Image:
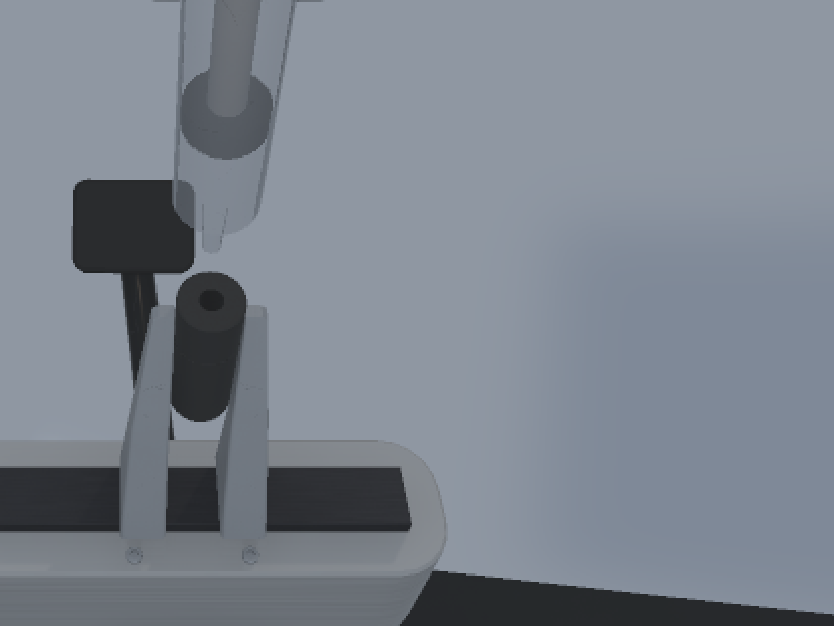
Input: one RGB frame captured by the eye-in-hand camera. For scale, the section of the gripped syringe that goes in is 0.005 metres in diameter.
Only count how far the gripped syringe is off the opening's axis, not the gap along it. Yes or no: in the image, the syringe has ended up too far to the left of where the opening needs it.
Yes

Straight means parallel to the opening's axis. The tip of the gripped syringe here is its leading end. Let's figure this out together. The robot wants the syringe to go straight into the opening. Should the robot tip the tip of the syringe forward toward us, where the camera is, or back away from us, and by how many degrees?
Forward toward us, 3 degrees.

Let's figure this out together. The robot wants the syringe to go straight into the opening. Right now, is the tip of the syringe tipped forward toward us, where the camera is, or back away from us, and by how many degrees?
Back away from us, 3 degrees.

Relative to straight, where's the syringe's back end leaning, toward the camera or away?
It's leaning toward the camera.

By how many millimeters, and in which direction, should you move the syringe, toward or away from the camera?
0.9 mm toward the camera

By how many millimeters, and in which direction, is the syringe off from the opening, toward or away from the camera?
0.9 mm away from the camera
